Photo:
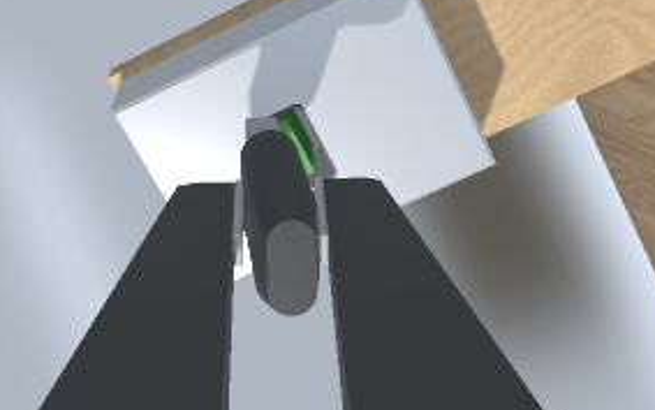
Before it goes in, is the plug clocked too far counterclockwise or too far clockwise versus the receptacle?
clockwise

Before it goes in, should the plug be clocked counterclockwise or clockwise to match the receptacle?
counterclockwise

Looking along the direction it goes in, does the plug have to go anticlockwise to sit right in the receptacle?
Yes

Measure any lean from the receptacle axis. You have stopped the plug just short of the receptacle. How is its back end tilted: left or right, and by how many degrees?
Right, 6°

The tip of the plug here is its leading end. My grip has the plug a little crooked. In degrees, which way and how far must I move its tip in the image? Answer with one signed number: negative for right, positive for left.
-6°

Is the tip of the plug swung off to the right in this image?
No.

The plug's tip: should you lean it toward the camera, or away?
toward

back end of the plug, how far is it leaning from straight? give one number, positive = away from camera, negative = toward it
-2°

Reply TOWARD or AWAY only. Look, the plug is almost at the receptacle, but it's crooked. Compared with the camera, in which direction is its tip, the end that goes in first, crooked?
AWAY

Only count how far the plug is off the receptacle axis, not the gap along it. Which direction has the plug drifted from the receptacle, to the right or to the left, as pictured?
It has drifted to the left.

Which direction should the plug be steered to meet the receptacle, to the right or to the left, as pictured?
It should be steered to the right.
